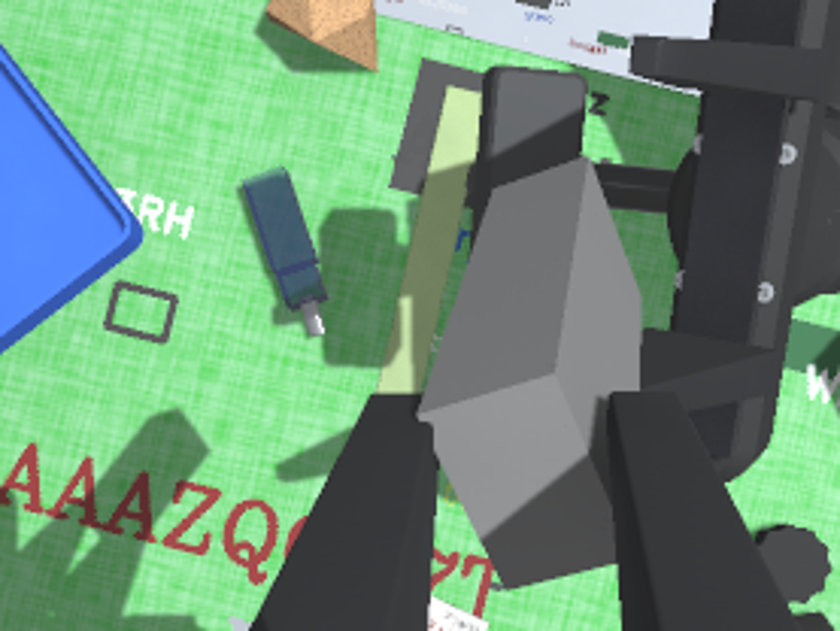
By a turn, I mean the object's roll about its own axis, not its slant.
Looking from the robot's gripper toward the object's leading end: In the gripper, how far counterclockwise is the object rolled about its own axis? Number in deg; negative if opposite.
21
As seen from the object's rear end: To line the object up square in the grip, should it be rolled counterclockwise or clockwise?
clockwise
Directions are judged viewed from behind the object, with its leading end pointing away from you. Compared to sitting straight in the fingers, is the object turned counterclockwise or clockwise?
counterclockwise
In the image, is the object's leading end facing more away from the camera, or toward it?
away
